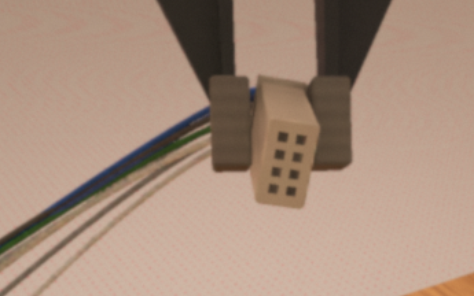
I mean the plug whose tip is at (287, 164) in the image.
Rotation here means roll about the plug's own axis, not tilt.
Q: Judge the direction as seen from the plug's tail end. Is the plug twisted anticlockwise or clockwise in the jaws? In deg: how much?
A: Anticlockwise, 10°

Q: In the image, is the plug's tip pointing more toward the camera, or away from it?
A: Toward
